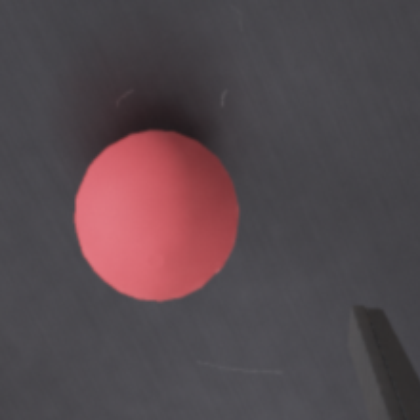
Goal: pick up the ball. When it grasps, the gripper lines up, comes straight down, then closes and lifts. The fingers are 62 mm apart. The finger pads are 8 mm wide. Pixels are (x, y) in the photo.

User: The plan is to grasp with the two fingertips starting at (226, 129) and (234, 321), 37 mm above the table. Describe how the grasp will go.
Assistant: It slips out as the fingers close.
